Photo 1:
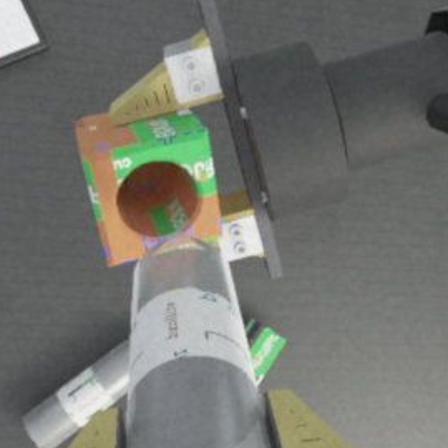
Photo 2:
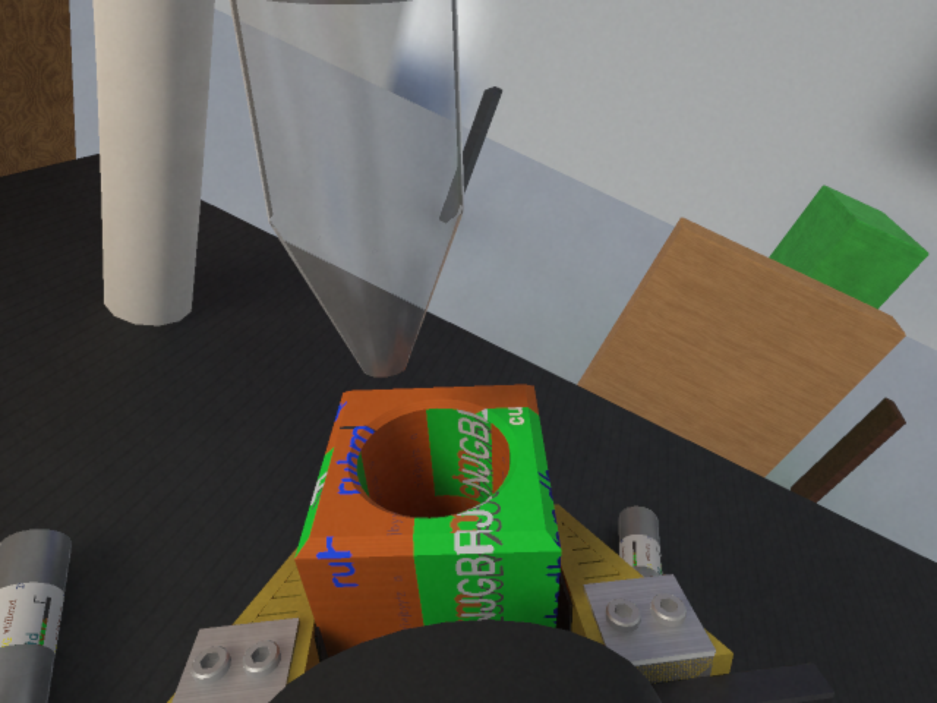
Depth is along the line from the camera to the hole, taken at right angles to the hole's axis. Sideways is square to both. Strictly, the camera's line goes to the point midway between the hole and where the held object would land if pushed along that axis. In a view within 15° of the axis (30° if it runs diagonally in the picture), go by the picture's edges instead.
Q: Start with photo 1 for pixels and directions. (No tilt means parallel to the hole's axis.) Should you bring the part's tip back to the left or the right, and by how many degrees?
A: The left, 9°

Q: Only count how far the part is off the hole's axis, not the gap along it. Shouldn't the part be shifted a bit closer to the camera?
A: Yes

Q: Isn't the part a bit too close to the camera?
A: No
